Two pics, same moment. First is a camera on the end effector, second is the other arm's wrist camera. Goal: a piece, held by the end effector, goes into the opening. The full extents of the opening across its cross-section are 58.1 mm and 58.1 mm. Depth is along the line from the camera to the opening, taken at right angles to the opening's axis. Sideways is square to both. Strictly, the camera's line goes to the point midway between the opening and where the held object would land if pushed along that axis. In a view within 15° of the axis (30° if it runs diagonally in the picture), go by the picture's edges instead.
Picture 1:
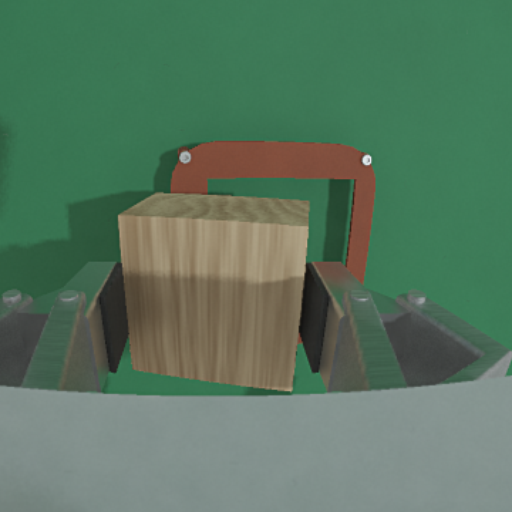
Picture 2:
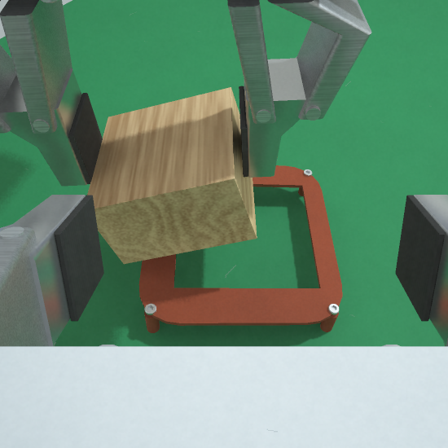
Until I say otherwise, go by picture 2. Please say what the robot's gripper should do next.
Swing the piece's tail end 18.6 deg to the right, pivoting on its leading end. Move the piece 23.0 mm to the right. Then slide it straight in.
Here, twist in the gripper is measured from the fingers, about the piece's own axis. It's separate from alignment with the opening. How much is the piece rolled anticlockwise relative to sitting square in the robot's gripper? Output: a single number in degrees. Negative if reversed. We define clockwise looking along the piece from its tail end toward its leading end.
-0.1
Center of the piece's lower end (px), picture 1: (229, 268)
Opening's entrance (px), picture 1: (281, 250)
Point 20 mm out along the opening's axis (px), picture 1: (295, 270)
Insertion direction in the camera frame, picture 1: [-0.10, -0.40, 0.91]
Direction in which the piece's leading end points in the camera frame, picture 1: [0.22, -0.38, 0.90]
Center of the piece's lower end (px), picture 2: (191, 201)
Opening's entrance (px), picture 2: (245, 230)
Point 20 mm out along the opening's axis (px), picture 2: (248, 199)
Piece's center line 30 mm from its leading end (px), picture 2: (164, 145)
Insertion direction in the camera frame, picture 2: [-0.08, 0.67, 0.74]
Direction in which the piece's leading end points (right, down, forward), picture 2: [0.24, 0.65, 0.72]
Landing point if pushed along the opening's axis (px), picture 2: (192, 228)
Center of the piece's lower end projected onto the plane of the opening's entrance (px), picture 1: (223, 251)
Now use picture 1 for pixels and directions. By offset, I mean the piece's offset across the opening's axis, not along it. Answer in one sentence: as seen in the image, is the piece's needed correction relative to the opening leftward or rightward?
Its needed correction is rightward.
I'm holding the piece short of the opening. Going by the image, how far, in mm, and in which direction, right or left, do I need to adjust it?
19.9 mm, right
